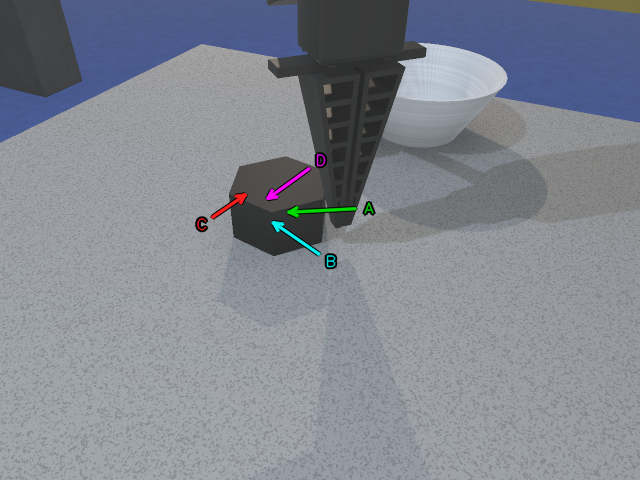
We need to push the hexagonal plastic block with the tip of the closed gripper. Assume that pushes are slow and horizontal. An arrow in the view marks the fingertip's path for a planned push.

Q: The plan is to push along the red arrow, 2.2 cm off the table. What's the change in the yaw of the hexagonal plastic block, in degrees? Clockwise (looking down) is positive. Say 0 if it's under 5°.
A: 24
